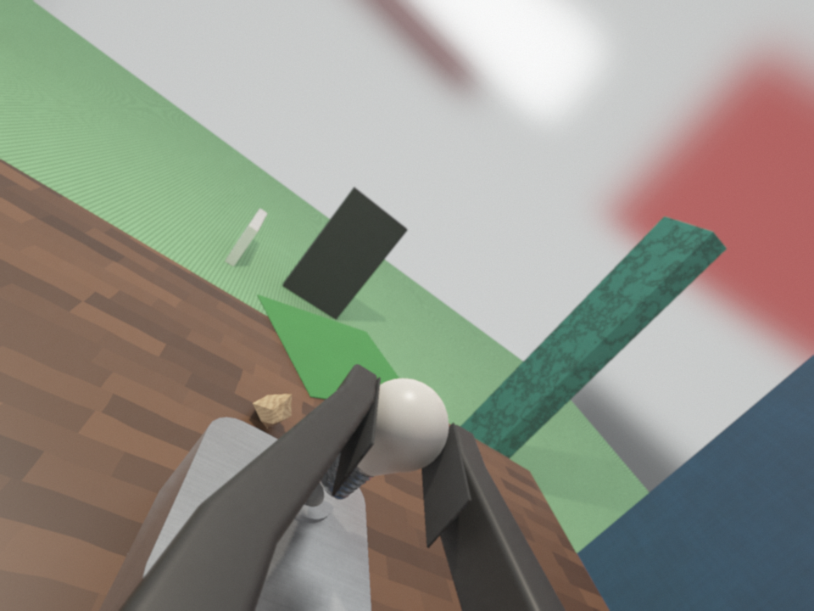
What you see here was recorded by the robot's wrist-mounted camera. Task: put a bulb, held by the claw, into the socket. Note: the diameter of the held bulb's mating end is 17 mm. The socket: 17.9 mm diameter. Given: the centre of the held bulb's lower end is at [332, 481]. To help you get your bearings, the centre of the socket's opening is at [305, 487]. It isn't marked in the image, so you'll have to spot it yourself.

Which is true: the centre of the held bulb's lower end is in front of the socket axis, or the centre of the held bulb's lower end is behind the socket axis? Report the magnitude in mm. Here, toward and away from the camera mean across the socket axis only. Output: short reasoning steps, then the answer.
Lower end at [332, 481], socket at [305, 487]
Gap along the axis ≈ 12.5 mm
Pushed straight in, it lands at [313, 501]
Its miss has a component of 4.8 px toward the viewer
Scale that way ≈ 1.68 px/mm
Offset = 4.8 / 1.68 = 2.9 mm
=> 2.9 mm in front
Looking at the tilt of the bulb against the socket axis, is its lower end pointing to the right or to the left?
Left
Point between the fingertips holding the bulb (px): [401, 420]
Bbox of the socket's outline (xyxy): [286, 468, 324, 506]
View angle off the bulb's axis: 58°
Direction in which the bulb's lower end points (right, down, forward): [-0.73, 0.64, 0.22]
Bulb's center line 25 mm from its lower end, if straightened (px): [371, 437]
